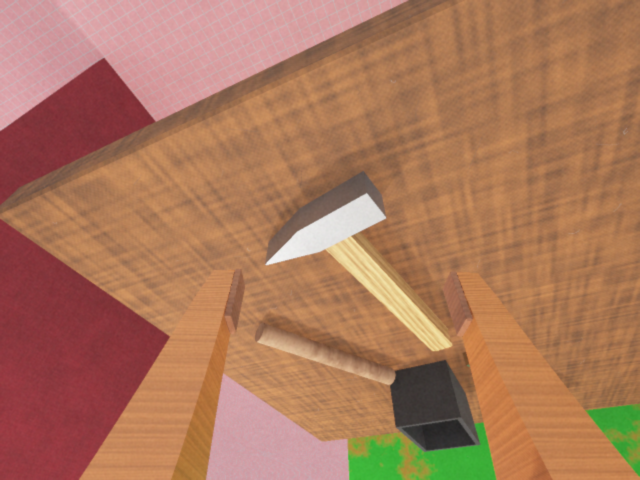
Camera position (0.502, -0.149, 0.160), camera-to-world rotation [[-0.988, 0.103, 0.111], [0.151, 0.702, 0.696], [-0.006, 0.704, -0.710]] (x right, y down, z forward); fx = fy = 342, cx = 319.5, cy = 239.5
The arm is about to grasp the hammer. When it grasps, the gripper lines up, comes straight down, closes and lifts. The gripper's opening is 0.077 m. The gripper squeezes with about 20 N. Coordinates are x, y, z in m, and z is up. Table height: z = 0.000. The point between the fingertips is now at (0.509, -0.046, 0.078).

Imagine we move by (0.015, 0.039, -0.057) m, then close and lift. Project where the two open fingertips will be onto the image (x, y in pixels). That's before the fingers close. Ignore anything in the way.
(255, 245) and (388, 246)

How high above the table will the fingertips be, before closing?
0.021 m

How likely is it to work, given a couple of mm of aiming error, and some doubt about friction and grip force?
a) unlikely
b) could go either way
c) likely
b

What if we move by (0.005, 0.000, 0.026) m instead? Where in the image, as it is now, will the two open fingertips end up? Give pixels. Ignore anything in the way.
(214, 342) and (449, 344)

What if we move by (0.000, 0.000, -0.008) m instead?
(246, 261) and (440, 263)

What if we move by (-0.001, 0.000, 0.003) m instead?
(244, 283) and (450, 285)

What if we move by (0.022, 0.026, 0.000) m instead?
(212, 318) and (387, 320)
